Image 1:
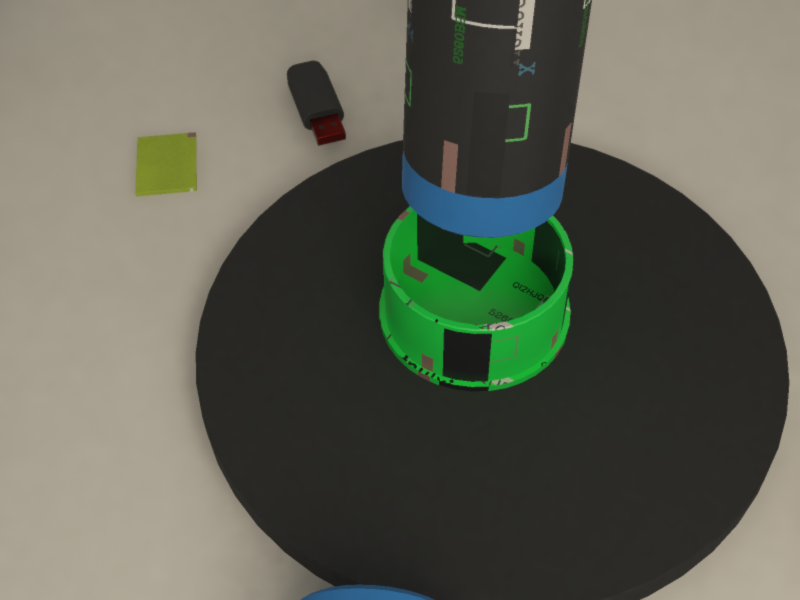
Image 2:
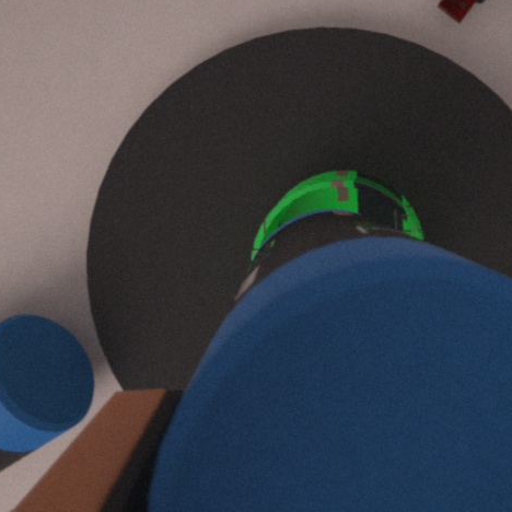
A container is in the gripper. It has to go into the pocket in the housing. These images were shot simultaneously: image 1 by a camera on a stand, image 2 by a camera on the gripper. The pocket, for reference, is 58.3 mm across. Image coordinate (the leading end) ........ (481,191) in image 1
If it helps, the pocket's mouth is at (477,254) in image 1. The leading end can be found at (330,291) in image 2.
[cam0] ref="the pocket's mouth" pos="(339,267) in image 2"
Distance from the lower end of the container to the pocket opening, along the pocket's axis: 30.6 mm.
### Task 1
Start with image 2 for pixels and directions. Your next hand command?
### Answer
Tilt the container's back end 9 degrees left and 4 degrees down in the image, pivoting on its leading end. Then push it straight in.
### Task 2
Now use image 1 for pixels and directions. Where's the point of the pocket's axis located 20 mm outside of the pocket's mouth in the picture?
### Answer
(480,213)
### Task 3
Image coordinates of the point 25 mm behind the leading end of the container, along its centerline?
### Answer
(487,123)
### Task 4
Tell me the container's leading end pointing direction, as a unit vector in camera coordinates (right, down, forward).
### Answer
[-0.03, 0.74, 0.67]
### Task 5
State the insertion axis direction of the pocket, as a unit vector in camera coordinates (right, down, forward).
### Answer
[0.01, 0.61, 0.79]
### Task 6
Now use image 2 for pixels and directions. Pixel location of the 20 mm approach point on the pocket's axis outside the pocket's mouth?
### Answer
(334,281)
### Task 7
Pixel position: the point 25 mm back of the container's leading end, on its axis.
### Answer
(338,310)
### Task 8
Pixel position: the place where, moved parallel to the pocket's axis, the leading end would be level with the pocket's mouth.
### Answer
(338,267)
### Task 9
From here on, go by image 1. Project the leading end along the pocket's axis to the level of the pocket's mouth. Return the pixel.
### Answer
(477,254)
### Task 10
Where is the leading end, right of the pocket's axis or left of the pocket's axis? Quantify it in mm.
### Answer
0 mm
